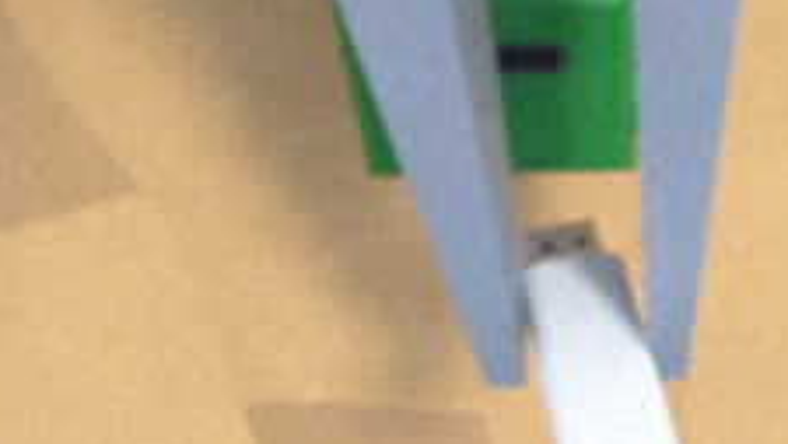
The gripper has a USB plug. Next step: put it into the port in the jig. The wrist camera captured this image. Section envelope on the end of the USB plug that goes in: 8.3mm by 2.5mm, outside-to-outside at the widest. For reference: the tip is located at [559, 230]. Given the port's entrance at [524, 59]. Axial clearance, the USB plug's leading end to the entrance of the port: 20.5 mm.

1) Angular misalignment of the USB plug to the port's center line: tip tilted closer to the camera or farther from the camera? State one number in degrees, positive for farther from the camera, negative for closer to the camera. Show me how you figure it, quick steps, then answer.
If it were straight, the USB plug would be seen about 48° from end-on
It's seen about 47° from end-on
Its tail end leans 48 - 47 = 1° closer to the camera, so its tip points farther from the camera
So: 1
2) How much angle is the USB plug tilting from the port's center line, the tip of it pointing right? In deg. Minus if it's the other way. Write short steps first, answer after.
Tip at [559, 230]
20 mm back along its center line: [595, 368]
If it were straight, that would be at [560, 374]
The difference has a component of 34.9 px right
At about 9.49 px/mm, that's 34.9 / 9.49 = 3.7 mm
Its tail end leans asin(3.7 / 20) = 11° that way, so its tip points left
So: -11
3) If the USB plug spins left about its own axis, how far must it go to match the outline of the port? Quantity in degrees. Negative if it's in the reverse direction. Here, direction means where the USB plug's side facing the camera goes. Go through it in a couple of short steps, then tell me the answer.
Across its tip, its midline runs from [523, 237] to [594, 223]
Matched to the port, that would run from [523, 236] to [595, 224]
So it's rolled about 2° left
So: -2
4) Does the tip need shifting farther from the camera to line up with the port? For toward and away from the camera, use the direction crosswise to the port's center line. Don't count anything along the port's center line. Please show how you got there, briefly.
Tip at [559, 230], port at [524, 59]
Gap along the axis ≈ 20.5 mm
Pushed straight in, it lands at [558, 99]
Its miss has a component of 39.9 px farther from the camera
Scale that way ≈ 6.62 px/mm
Offset = 39.9 / 6.62 = 6.0 mm
So: no
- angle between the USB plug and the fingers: 89 deg
